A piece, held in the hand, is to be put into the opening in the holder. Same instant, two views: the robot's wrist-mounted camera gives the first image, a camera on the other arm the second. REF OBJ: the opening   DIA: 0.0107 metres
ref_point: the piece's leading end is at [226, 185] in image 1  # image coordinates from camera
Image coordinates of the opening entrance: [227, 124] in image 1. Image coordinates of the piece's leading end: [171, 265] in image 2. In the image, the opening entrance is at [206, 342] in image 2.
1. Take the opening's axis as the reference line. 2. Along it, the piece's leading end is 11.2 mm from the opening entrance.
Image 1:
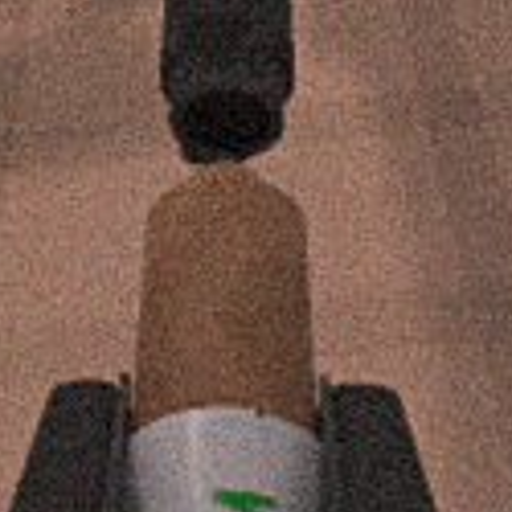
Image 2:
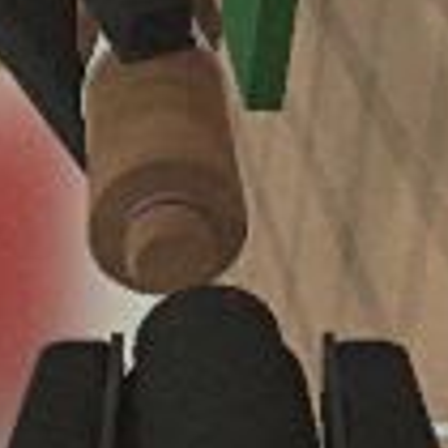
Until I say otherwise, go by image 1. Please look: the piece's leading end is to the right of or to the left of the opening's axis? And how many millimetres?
Left, 0.1 mm
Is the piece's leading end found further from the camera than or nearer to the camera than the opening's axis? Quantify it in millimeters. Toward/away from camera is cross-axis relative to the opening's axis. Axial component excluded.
Nearer, 2.7 mm
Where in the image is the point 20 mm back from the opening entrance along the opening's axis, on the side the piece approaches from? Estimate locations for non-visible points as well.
[225, 268]
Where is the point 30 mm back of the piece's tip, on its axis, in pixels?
[224, 449]
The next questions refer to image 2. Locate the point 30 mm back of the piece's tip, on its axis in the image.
[156, 104]
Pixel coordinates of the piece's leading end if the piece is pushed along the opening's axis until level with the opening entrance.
[179, 344]
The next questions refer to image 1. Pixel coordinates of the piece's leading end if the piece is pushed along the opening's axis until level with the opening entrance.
[226, 109]
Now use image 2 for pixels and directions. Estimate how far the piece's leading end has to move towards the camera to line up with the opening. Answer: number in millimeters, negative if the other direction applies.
-0.3
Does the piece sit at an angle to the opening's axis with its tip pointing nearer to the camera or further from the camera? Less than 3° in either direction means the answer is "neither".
neither
